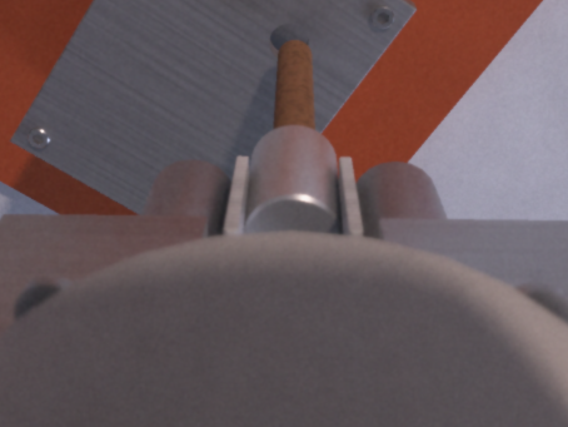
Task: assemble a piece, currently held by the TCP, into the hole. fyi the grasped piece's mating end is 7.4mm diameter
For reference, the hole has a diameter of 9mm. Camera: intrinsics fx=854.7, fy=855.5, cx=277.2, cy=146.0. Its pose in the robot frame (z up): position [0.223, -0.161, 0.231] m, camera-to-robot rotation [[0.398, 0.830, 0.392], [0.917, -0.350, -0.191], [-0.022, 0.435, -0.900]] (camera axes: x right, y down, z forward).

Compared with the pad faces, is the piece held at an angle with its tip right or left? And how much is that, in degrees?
0.0°
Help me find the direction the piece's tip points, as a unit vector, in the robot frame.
[0.00, 0.00, -1.00]
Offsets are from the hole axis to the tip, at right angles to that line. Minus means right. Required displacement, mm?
1.4 mm
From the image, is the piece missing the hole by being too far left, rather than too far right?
No
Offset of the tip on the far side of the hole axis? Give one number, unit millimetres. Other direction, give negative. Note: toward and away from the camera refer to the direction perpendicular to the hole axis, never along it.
0.0
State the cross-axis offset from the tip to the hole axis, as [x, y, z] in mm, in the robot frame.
[-0.6, -1.3, 0.0]
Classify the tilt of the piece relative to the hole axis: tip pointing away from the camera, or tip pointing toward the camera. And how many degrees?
0.0°
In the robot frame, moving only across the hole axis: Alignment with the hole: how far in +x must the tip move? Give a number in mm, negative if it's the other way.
-0.6
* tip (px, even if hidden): (294, 55)
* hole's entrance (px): (288, 42)
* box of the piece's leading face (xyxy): [281, 41, 308, 68]
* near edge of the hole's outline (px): (289, 23)
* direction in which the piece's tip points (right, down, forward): [0.02, -0.44, 0.90]
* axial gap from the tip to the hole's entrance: 8.0 mm
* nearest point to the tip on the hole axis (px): (288, 55)
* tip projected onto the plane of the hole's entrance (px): (295, 43)
